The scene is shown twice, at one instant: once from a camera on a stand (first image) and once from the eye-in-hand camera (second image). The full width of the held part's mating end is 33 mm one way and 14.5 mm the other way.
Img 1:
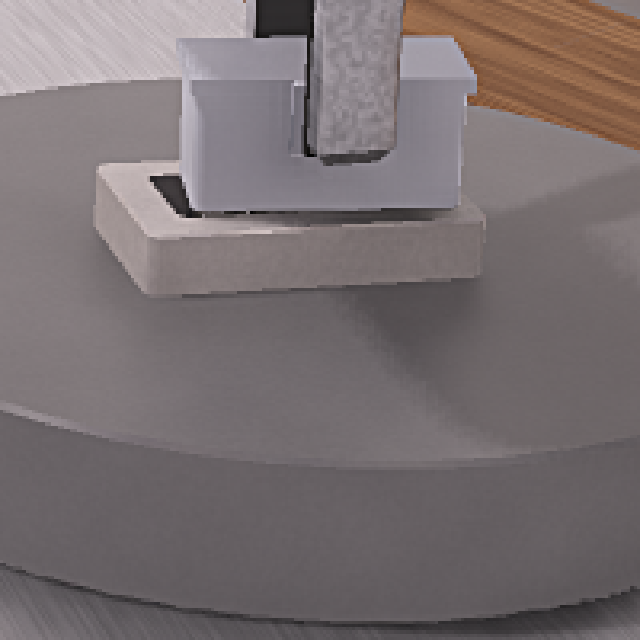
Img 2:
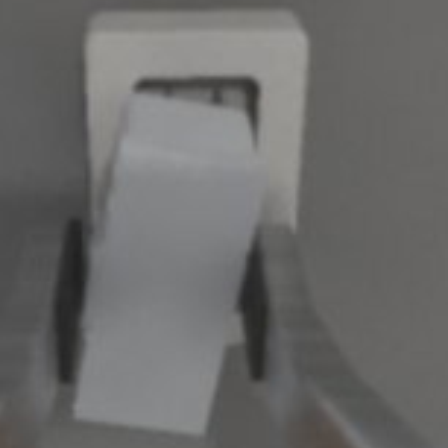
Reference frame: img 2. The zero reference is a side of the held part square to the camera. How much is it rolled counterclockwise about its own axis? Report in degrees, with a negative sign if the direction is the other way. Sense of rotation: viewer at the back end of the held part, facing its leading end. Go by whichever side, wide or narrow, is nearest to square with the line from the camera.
-11
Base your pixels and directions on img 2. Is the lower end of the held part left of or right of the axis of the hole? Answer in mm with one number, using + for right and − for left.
-4.0
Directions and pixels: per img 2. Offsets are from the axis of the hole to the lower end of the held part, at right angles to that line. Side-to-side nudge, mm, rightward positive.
4.0 mm
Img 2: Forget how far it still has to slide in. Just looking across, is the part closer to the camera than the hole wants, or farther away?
farther away
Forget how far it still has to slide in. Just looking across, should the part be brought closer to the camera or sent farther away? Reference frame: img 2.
closer
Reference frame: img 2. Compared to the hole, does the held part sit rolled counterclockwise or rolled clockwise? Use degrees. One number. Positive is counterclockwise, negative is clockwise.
-10
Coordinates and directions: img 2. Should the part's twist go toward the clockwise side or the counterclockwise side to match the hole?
counterclockwise
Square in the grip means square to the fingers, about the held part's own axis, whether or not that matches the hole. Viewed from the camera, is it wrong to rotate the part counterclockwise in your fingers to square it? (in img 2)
No
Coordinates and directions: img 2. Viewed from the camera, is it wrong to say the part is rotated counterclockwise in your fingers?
Yes
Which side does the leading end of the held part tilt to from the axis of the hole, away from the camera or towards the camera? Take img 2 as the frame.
away
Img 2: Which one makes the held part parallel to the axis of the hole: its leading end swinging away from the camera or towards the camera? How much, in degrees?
towards, 2°
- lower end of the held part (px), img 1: (317, 189)
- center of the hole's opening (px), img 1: (290, 190)
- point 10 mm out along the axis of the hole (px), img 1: (296, 114)
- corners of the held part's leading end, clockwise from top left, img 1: (178, 168), (437, 166), (460, 210), (191, 213)
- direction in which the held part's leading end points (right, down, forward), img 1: [-0.05, 0.90, 0.43]
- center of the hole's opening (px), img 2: (195, 203)
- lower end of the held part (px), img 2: (164, 225)
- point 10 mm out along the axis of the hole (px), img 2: (200, 246)
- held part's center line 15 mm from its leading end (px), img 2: (165, 290)
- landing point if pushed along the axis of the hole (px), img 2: (164, 218)
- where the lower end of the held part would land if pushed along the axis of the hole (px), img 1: (316, 200)
